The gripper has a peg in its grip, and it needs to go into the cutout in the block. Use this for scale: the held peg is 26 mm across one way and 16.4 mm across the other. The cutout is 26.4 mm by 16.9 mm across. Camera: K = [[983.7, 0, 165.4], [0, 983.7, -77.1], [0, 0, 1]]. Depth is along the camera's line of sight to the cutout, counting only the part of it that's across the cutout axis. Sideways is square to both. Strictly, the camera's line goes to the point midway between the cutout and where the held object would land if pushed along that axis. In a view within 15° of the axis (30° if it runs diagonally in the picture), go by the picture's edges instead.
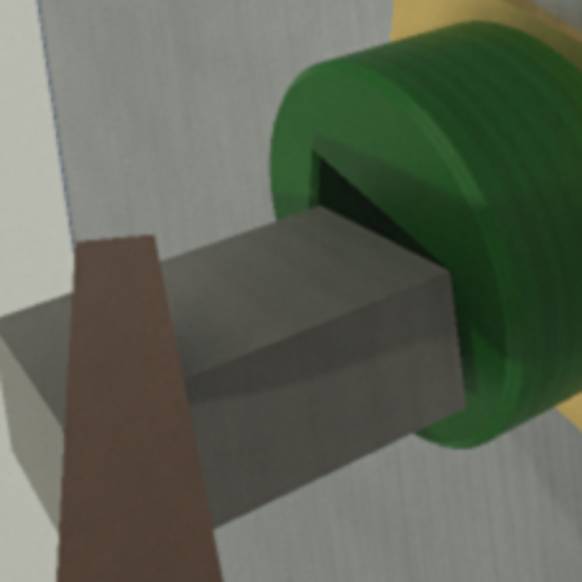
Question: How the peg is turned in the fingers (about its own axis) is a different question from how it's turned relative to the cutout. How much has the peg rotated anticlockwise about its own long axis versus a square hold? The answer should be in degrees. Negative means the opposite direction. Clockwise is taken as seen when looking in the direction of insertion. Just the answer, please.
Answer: 13
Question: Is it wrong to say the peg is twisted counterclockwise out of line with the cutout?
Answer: No
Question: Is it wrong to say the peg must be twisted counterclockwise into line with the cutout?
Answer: Yes
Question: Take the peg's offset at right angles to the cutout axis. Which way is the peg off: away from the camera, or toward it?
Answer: toward
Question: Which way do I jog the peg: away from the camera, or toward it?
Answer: away
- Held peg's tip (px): [386, 297]
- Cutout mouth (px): [370, 262]
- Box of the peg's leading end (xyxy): [319, 205, 466, 407]
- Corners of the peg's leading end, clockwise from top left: [319, 205], [449, 271], [466, 407], [335, 319]
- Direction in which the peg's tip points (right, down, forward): [0.89, -0.17, 0.41]
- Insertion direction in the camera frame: [0.89, -0.18, 0.43]
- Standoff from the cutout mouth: 2.7 mm
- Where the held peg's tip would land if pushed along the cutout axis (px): [403, 290]
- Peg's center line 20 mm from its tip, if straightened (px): [251, 355]
